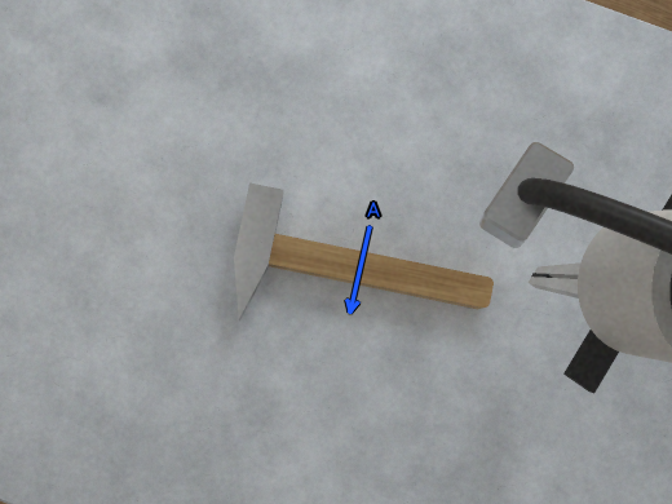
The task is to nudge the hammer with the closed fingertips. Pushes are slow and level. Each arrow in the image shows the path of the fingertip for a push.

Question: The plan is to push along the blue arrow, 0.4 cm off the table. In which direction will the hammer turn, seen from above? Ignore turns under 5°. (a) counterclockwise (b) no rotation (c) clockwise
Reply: c

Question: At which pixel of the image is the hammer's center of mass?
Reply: [268, 244]

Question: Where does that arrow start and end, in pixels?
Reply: From [369, 227] to [350, 311]
